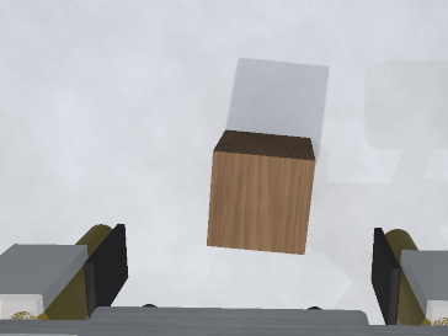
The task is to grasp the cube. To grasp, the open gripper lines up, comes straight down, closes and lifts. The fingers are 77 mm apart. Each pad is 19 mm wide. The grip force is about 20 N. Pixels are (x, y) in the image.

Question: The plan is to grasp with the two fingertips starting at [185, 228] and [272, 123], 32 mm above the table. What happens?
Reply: It slips out as the fingers close.
